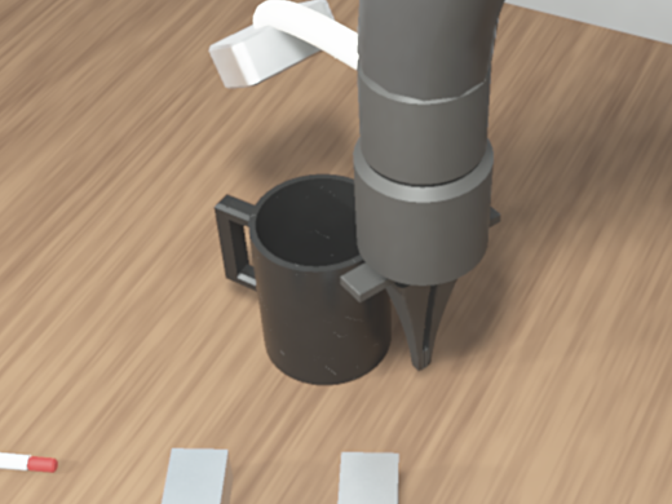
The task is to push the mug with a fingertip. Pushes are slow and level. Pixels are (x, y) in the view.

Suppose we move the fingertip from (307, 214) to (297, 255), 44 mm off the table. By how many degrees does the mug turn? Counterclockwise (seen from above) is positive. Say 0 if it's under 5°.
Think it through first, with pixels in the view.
In the view, it goes mostly down.
The center of mass is at (314, 284). Projected to the push's height, it's at (313, 277).
The push's line passes left of the center of mass.
Pushing down, left of the center of mass, turns it counterclockwise.
Answer: 17
